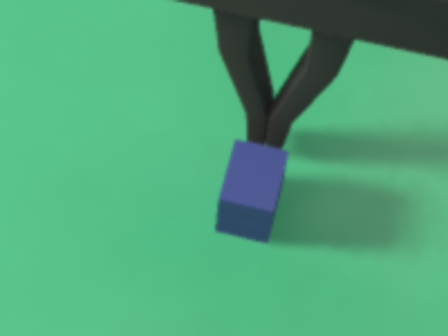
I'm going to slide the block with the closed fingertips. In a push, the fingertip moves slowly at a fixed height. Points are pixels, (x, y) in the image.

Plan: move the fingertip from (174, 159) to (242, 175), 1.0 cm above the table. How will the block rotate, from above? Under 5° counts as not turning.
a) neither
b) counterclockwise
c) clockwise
c
